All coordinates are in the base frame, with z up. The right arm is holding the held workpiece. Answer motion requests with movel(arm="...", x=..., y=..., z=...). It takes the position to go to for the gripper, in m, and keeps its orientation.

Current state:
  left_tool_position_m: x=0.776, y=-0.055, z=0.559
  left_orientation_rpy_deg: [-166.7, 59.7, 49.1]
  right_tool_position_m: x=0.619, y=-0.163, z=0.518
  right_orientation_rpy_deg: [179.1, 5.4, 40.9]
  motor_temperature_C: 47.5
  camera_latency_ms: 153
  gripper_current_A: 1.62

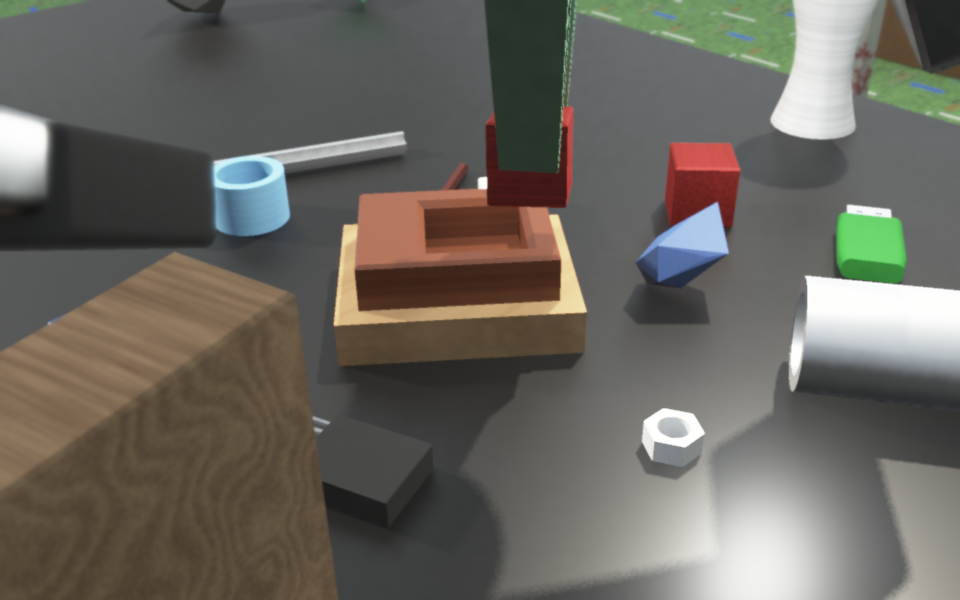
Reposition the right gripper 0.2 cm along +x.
movel(arm="right", x=0.621, y=-0.163, z=0.518)

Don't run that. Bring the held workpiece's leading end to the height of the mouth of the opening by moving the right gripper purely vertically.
movel(arm="right", x=0.619, y=-0.163, z=0.505)
